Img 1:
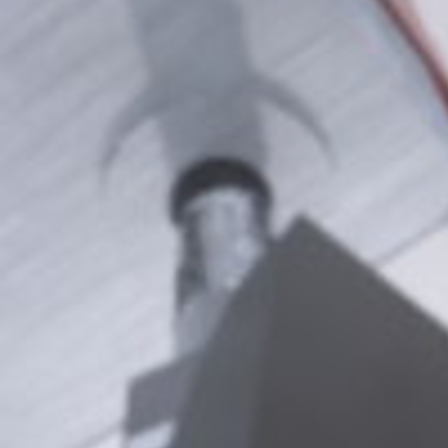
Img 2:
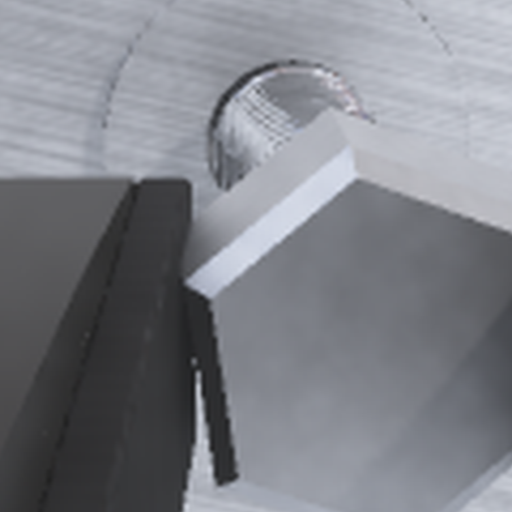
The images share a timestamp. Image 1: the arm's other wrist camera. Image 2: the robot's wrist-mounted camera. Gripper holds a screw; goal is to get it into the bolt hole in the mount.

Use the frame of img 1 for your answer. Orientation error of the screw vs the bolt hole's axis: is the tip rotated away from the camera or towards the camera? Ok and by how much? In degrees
Towards, 3°
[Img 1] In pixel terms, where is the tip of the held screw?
(229, 233)
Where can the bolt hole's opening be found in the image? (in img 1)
(220, 205)
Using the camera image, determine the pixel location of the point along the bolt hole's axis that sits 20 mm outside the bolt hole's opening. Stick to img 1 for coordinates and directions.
(226, 310)
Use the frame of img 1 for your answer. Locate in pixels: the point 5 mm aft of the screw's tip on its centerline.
(230, 261)
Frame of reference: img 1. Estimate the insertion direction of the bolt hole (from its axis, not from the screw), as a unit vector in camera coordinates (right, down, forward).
[-0.03, -0.36, 0.93]
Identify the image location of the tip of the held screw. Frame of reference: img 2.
(294, 144)
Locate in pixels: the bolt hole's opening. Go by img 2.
(289, 142)
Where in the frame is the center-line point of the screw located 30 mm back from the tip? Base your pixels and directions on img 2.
(359, 299)
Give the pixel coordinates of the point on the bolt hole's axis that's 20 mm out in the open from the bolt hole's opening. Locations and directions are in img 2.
(308, 238)
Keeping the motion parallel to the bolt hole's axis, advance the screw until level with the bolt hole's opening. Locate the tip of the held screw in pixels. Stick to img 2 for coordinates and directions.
(290, 125)
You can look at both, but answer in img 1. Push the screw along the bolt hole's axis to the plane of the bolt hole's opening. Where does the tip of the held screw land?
(228, 212)
